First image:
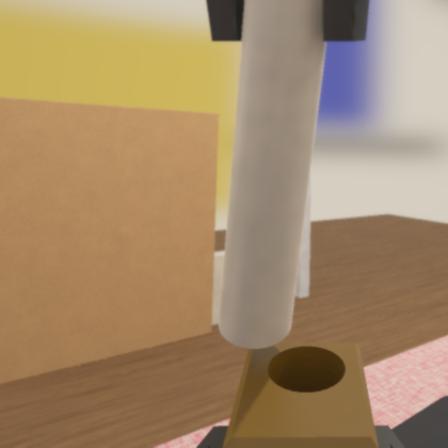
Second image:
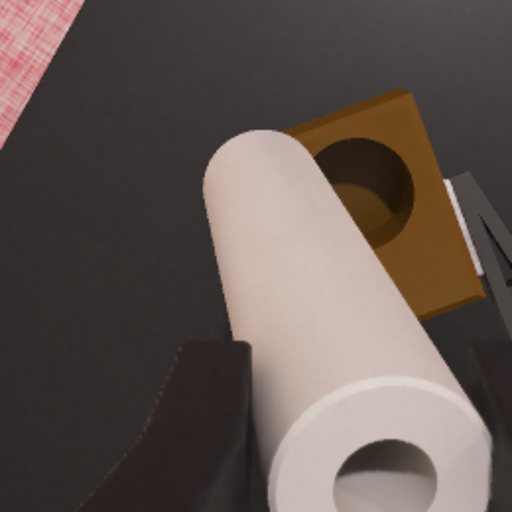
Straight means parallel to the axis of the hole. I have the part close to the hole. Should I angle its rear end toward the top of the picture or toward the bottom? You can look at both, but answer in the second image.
Top
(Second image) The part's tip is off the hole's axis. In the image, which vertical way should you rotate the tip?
Down
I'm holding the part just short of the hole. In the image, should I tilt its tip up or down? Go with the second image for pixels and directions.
Down
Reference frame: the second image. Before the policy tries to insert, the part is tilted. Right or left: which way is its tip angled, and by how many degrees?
Left, 8 degrees
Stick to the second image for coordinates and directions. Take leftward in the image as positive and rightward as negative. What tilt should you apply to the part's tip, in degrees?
-8°
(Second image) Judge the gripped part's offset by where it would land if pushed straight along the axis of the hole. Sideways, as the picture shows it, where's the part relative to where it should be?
Too far left
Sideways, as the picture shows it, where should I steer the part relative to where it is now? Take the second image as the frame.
Further right
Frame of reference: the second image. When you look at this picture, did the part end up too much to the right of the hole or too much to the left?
left
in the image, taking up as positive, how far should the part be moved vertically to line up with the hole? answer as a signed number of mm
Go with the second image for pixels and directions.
-3.0 mm
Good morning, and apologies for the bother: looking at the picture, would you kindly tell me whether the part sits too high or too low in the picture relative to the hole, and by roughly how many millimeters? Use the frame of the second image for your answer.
Too high, by 3.0 mm
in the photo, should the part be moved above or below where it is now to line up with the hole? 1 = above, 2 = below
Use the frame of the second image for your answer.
2
